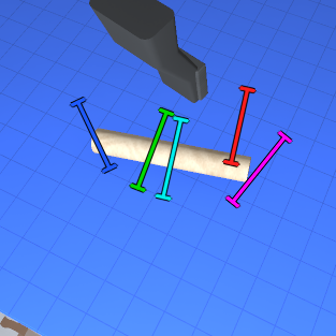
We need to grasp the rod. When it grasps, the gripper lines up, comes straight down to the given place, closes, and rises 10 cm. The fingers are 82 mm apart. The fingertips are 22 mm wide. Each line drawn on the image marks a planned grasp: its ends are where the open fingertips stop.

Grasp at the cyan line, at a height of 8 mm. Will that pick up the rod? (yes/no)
yes
